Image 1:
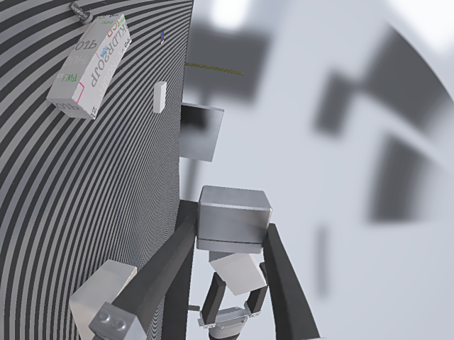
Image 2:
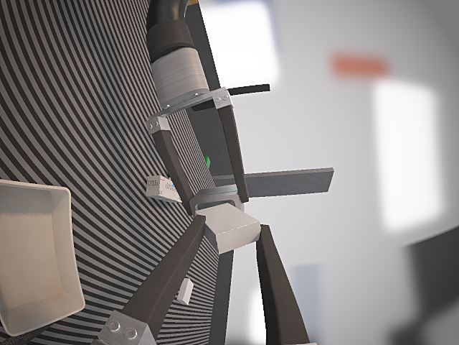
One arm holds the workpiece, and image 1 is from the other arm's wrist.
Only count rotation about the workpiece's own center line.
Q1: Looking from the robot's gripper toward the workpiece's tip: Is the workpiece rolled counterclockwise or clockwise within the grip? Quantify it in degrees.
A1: counterclockwise, 17°
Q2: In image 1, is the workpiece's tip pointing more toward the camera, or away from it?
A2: toward
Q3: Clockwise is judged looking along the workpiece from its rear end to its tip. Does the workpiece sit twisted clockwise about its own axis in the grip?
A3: no
